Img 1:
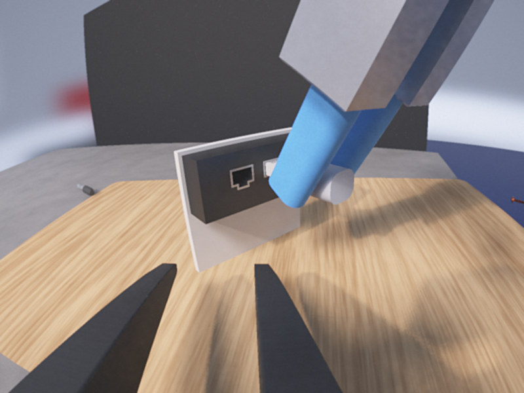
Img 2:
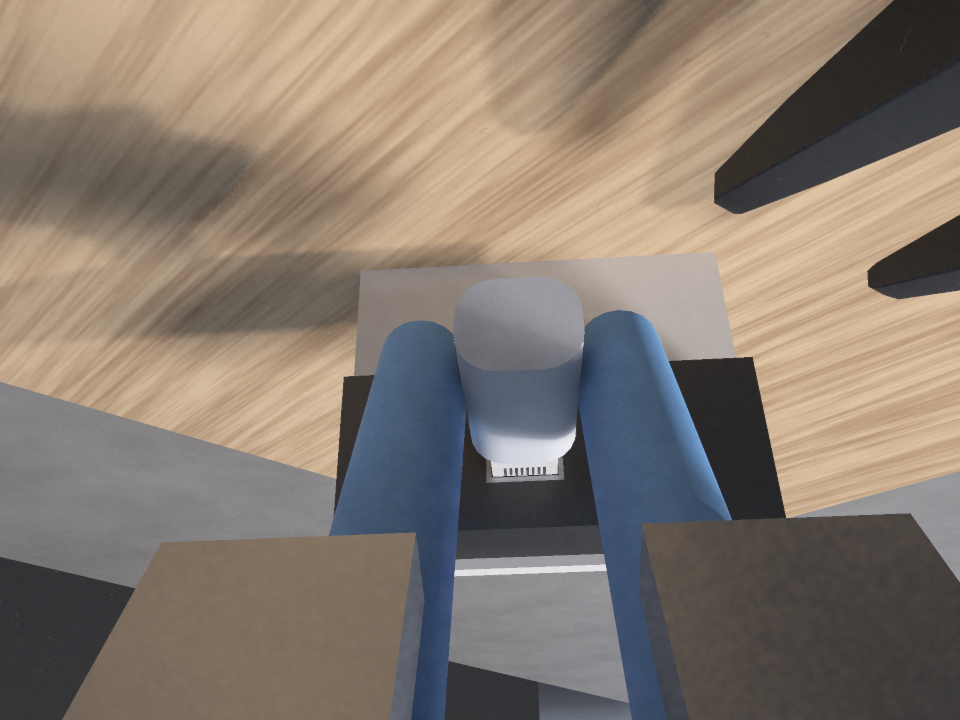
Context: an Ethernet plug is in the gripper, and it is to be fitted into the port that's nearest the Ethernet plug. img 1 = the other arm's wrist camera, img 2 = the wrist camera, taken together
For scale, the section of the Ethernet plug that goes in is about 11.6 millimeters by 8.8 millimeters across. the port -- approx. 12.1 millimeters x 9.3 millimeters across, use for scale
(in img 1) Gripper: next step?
It's lined up and straight, so push it straight in.
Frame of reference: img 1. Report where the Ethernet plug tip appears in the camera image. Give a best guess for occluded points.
(273, 166)
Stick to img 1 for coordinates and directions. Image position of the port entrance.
(273, 166)
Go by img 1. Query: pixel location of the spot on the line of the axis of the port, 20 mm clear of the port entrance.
(299, 174)
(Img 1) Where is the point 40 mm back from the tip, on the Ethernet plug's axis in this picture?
(331, 183)
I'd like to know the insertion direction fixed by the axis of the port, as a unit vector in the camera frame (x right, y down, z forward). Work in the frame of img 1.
[-0.63, -0.27, 0.73]
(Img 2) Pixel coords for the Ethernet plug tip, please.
(524, 458)
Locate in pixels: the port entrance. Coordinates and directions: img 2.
(524, 458)
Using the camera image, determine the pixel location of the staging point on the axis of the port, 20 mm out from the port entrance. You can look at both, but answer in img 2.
(521, 410)
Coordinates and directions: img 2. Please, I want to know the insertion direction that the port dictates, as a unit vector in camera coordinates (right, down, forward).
[0.06, 0.49, 0.87]
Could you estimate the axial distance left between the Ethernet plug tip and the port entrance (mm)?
0 mm
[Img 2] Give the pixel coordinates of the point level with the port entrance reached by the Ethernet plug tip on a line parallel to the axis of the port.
(524, 459)
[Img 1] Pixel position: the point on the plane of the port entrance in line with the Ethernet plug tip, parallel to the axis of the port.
(273, 166)
